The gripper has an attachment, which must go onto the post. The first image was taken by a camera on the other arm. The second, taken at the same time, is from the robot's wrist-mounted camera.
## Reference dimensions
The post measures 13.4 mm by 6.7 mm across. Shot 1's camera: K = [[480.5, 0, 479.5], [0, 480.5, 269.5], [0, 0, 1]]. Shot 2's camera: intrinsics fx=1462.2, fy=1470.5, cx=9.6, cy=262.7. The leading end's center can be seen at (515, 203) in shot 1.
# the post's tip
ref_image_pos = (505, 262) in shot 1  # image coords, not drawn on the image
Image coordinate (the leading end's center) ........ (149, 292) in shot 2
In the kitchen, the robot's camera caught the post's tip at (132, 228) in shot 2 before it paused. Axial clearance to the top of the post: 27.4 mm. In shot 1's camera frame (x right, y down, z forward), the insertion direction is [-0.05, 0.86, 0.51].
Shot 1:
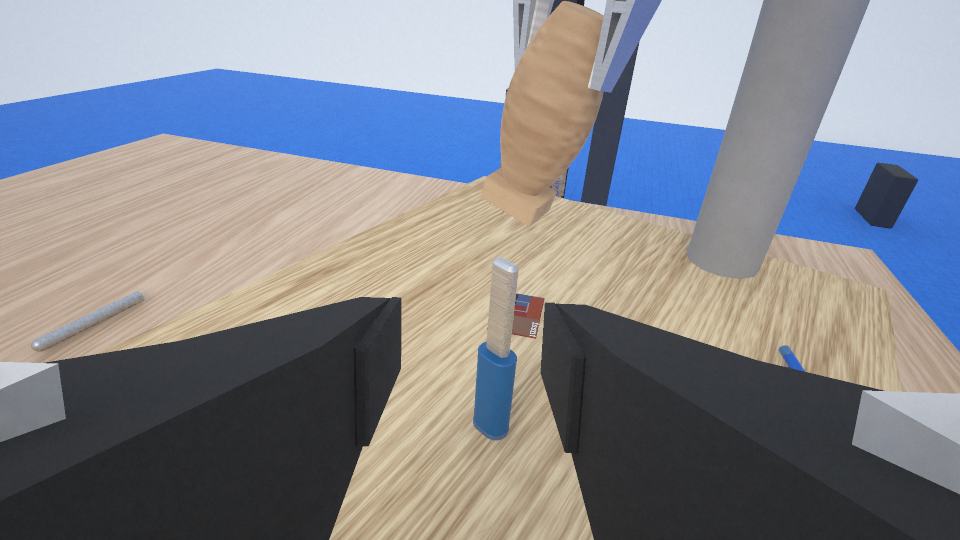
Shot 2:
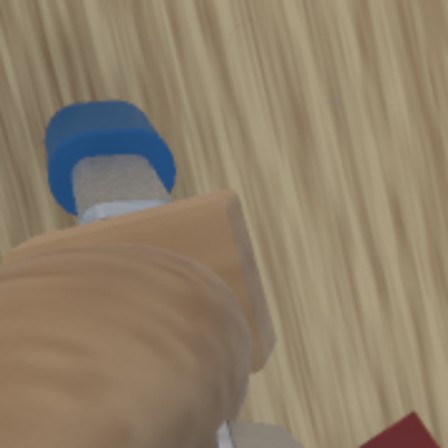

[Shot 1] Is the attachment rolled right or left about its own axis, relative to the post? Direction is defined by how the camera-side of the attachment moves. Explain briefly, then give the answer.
Across its leading end, its midline runs from (490, 189) to (540, 218)
Matched to the post, that would run from (494, 187) to (536, 220)
So it's rolled about 12° right
Answer: right
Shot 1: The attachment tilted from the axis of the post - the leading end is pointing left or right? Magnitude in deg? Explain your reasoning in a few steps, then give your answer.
Leading end at (515, 203)
50 mm back along its center line: (556, 88)
If it were straight, that would be at (527, 76)
The difference has a component of 29.4 px right
At about 2.81 px/mm, that's 29.4 / 2.81 = 10.5 mm
Its tail end leans asin(10.5 / 50) = 12° that way, so its leading end points left
Answer: left, 12°
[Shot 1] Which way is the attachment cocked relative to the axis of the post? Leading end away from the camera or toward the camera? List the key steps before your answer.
If it were straight, the attachment would be seen about 67° from end-on
It's seen about 57° from end-on
Its tail end leans 67 - 57 = 10° toward the camera, so its leading end points away from the camera
Answer: away
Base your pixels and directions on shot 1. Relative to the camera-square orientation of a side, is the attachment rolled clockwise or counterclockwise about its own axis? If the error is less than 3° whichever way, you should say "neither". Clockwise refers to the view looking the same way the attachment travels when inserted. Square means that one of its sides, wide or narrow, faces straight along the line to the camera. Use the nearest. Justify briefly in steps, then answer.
Across its leading end, its midline runs from (490, 189) to (540, 218)
Square to the camera, that would run from (486, 193) to (543, 213)
So it's rolled about 20° clockwise
Answer: clockwise
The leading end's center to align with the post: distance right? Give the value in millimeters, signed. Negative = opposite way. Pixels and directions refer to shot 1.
-1.6
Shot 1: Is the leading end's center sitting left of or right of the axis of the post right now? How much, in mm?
right, 1.6 mm
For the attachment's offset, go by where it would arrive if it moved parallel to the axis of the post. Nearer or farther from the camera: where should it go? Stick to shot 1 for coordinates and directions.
nearer
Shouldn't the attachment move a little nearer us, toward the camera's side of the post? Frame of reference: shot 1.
Yes
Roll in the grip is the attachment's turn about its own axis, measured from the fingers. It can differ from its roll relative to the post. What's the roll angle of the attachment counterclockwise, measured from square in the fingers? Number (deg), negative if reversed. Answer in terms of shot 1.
21
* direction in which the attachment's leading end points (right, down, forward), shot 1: [-0.24, 0.71, 0.66]
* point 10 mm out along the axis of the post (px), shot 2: (137, 242)
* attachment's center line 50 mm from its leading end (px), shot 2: (20, 424)
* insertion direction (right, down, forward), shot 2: [0.02, -0.19, 0.98]
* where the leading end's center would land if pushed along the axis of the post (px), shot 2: (133, 247)
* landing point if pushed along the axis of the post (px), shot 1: (509, 260)
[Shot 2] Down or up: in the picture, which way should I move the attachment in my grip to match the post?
up
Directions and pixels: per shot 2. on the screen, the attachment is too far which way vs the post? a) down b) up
a
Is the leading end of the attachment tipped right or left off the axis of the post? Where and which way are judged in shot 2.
right
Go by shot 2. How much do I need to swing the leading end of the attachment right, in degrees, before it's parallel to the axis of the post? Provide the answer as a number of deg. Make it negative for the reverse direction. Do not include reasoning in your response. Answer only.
-16
